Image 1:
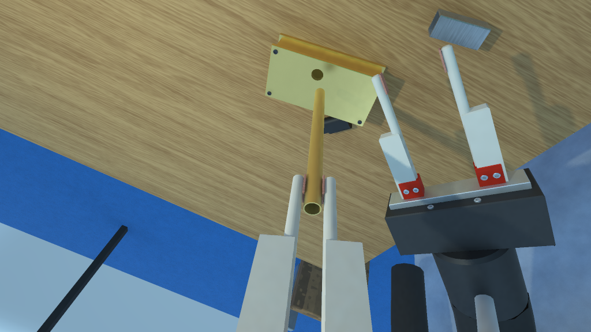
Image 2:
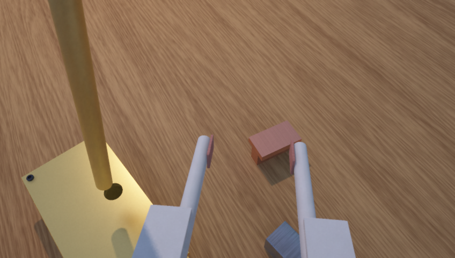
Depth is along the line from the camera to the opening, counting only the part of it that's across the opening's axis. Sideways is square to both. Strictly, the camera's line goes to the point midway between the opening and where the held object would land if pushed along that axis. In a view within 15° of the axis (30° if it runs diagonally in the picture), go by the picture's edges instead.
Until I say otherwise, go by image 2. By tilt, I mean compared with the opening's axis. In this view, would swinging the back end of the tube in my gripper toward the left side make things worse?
No
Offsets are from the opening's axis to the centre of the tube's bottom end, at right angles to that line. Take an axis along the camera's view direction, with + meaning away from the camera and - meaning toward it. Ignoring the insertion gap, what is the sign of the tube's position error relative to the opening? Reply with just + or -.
-
